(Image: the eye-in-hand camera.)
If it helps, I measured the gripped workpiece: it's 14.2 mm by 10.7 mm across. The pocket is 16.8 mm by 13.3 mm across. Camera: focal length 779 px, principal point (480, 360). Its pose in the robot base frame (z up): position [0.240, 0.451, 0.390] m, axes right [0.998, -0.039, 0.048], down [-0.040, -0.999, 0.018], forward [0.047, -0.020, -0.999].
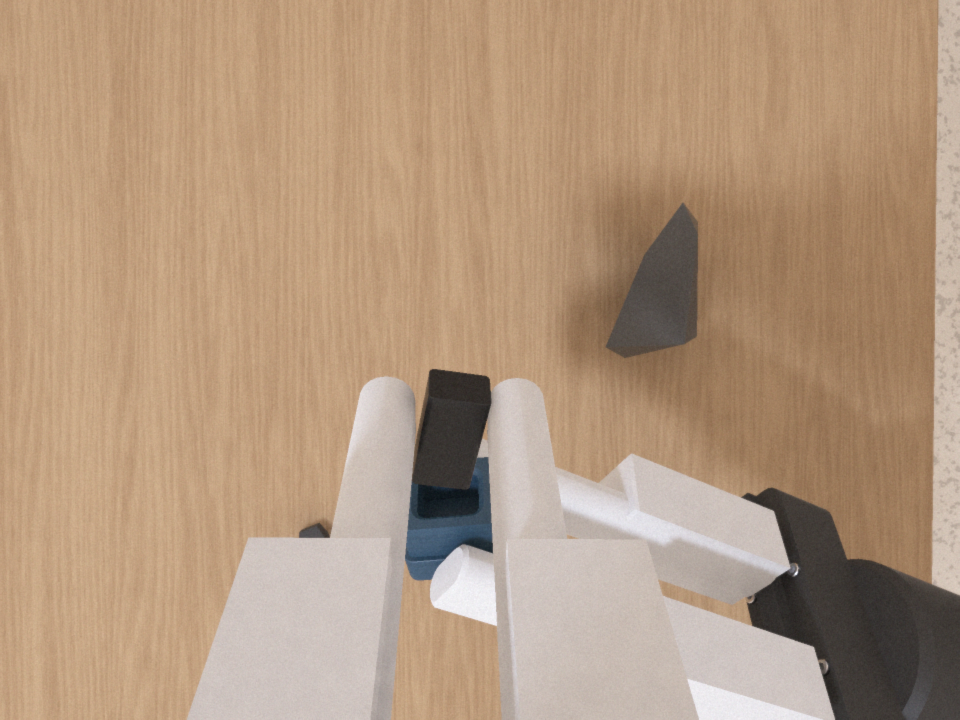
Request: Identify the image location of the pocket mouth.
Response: (447, 492)

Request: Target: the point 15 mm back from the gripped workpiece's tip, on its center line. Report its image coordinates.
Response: (450, 426)

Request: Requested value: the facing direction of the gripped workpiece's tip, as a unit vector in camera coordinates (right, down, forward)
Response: [-0.19, 0.79, 0.59]

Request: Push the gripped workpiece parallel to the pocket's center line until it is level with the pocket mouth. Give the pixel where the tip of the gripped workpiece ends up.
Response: (451, 516)

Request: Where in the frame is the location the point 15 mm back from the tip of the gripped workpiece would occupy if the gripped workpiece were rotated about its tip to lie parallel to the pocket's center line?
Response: (431, 433)

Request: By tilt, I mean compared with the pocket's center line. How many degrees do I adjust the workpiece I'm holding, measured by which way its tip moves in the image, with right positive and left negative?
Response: 18°

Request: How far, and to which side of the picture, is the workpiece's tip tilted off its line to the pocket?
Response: 18° to the left

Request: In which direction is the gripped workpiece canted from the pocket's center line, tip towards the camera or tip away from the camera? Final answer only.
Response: Towards

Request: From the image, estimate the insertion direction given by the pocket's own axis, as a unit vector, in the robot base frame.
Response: [0.11, -0.71, -0.69]

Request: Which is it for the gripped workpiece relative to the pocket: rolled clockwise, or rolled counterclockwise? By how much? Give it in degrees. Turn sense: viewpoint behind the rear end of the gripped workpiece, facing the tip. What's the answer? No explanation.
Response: 0°

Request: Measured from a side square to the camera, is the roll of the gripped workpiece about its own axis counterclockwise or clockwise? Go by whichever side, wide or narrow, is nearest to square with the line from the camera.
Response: Counterclockwise

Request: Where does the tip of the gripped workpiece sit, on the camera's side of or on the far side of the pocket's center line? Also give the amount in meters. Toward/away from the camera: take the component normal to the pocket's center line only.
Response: 0.008 m to the camera's side

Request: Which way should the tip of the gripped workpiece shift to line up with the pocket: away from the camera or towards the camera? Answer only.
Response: Away

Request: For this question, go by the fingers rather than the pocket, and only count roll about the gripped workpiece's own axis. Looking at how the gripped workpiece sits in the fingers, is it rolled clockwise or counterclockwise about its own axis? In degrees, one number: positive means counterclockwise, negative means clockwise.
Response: +1

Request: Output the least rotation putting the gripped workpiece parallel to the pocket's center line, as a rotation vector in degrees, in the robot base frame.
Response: [8, -12, 13]
